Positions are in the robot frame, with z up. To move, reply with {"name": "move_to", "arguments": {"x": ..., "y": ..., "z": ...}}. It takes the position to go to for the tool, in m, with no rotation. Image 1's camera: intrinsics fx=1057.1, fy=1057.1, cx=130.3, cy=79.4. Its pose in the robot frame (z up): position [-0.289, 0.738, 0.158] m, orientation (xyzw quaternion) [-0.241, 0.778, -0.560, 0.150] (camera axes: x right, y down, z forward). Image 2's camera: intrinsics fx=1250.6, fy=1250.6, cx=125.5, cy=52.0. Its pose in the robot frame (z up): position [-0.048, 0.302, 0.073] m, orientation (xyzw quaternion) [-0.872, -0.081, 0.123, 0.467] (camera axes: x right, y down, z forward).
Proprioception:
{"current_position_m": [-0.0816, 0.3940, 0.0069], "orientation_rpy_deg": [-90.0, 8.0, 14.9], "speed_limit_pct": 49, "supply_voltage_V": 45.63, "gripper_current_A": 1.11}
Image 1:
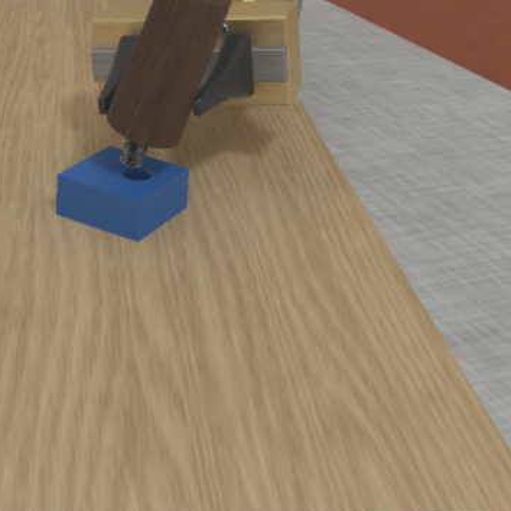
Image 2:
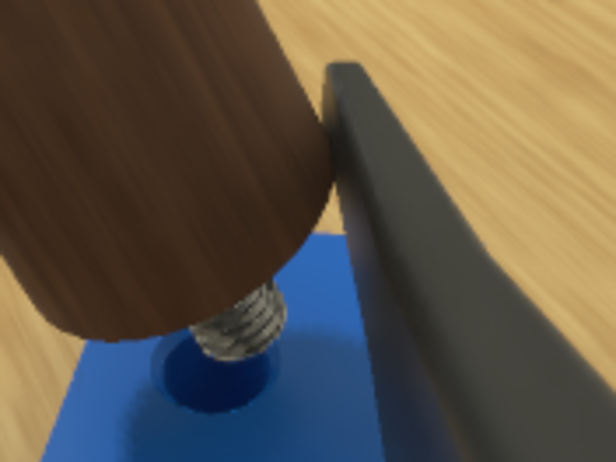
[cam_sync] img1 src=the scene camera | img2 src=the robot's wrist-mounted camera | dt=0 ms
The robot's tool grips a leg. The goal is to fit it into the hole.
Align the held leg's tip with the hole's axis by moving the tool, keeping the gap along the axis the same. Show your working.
Now at [-0.0816, 0.3940, 0.0069]
Move by [-0.0034, -0.0008, 0.0000]
x: -0.0816 - 0.0034 = -0.0850
y: 0.3940 - 0.0008 = 0.3932
z: 0.0069 + 0.0000 = 0.0069
Answer: {"name": "move_to", "arguments": {"x": -0.0850, "y": 0.3932, "z": 0.0069}}
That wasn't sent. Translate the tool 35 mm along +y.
{"name": "move_to", "arguments": {"x": -0.0816, "y": 0.4290, "z": 0.0069}}
